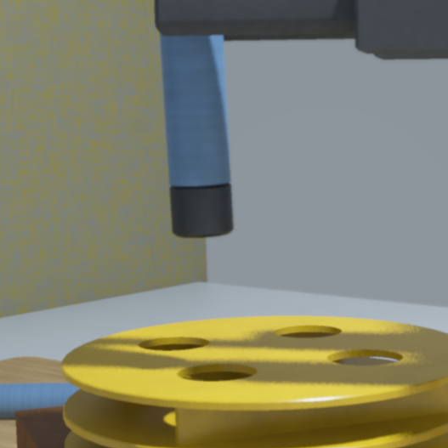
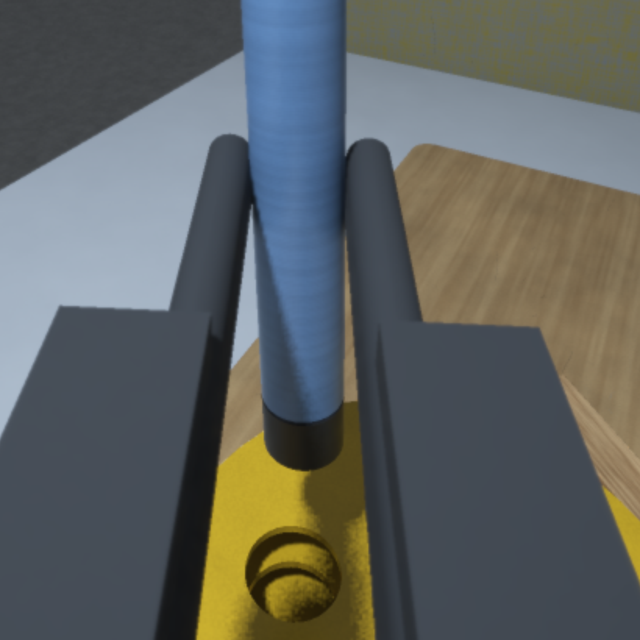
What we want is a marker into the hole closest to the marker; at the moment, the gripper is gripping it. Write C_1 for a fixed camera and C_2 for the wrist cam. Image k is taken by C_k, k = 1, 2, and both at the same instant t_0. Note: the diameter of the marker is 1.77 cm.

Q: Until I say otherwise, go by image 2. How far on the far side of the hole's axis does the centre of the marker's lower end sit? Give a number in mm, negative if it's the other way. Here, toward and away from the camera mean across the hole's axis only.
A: 3.5

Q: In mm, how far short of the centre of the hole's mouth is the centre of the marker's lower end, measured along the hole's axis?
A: 40.2 mm

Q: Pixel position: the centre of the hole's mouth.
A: [293, 571]

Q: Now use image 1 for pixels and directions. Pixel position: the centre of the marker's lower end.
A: [203, 233]

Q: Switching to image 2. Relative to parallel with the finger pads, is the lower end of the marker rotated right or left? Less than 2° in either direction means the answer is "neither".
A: right

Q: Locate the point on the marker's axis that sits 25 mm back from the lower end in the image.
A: [301, 352]

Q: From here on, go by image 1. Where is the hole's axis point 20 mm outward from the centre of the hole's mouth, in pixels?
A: [215, 304]

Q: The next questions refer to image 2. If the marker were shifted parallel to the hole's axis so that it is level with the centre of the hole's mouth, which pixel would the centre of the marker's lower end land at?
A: [299, 557]

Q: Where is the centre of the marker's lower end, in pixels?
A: [303, 440]

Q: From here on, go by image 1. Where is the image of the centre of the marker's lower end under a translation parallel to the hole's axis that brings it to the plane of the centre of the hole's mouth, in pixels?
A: [207, 371]

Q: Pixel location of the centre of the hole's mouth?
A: [217, 372]

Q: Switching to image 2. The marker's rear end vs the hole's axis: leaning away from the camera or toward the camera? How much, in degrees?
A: 1° away

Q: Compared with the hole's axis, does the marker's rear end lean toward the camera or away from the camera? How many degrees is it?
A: 1° away

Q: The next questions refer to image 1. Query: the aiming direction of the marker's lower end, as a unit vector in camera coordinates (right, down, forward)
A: [0.04, 0.99, 0.16]

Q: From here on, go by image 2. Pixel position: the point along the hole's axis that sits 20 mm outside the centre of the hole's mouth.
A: [294, 515]

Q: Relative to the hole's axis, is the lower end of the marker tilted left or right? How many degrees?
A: 2° right

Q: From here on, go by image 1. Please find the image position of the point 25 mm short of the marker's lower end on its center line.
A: [198, 146]
